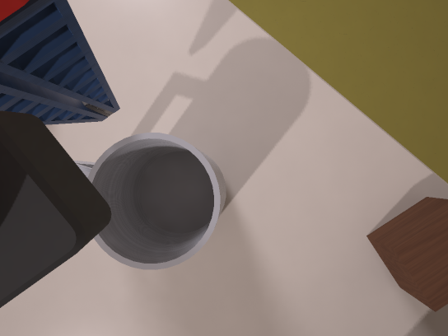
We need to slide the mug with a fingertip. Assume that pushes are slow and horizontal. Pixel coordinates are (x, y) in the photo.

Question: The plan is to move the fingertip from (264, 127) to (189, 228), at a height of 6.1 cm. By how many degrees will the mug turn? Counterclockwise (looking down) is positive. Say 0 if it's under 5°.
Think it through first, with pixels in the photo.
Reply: In the photo, it goes mostly down.
The center of mass is at (163, 192). Projected to the push's height, it's at (157, 193).
The push's line passes right of the center of mass.
Pushing down, right of the center of mass, turns it clockwise.
Answer: -44
